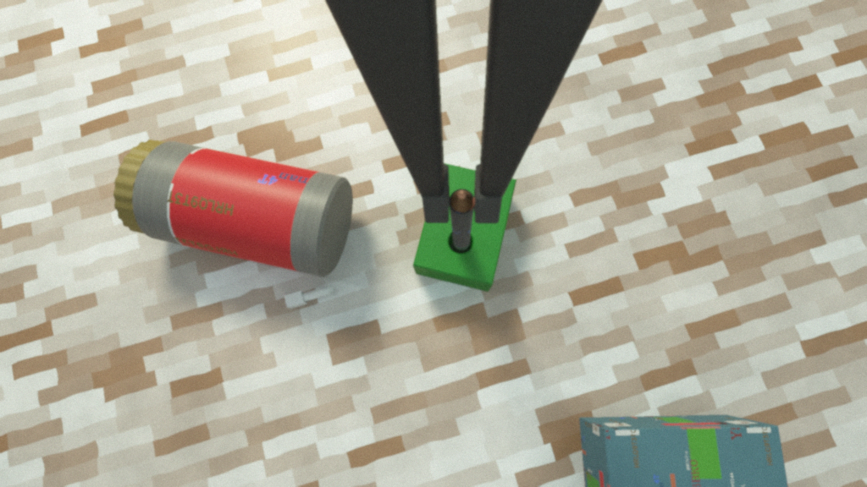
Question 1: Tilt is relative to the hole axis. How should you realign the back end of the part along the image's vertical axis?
Tilt it up
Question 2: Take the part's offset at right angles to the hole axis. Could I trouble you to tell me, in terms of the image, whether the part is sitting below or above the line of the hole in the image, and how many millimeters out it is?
Below, 1.1 mm
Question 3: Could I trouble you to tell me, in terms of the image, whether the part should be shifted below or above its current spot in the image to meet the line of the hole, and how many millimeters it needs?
Above, 1.1 mm
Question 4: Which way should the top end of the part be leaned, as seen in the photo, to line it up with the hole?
Right
